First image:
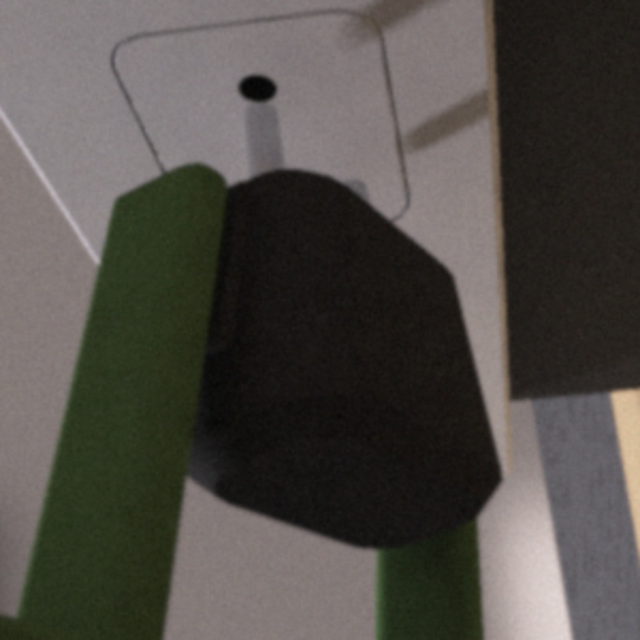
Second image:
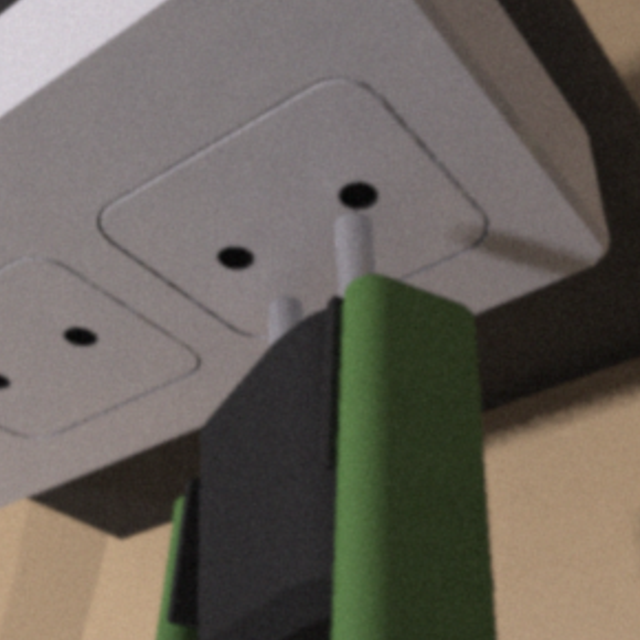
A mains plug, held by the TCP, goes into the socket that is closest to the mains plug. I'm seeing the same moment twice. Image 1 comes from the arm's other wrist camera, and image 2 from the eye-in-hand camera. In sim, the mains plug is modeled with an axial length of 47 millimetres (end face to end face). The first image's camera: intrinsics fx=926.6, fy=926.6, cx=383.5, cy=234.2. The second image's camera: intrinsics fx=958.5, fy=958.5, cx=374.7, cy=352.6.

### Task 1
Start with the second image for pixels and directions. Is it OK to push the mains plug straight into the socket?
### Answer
Not yet. Swing the mains plug's rear end 4° left and 6° towards the camera, pivoting on its tip. Turn it 27° clockwise, as seen from its rear end. Move the mains plug 3 mm left and 3 mm towards the camera. Then slide it straight in.

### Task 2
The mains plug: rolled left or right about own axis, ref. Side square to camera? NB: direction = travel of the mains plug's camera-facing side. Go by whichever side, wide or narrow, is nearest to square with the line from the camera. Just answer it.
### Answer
right

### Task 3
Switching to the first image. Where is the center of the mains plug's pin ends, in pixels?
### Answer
[308, 152]

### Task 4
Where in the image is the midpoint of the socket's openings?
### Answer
[274, 141]

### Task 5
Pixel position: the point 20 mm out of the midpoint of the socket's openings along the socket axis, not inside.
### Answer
[269, 267]

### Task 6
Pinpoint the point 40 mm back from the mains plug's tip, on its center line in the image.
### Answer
[350, 438]

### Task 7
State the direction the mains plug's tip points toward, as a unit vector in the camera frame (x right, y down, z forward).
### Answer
[-0.16, -0.78, 0.60]

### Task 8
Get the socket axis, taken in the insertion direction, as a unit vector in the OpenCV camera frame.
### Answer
[-0.04, -0.80, 0.60]

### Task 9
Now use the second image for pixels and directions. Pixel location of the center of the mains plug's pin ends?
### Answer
[317, 264]

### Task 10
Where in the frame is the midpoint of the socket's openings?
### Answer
[294, 228]

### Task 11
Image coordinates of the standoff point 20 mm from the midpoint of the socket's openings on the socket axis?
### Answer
[289, 364]

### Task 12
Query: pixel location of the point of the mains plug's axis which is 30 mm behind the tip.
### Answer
[330, 494]

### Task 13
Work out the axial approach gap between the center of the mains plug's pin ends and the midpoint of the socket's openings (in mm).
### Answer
3 mm

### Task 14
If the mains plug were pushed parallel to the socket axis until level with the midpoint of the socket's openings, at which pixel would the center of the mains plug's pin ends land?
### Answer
[317, 247]

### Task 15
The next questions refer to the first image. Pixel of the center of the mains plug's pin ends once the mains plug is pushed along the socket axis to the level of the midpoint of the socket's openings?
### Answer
[308, 137]
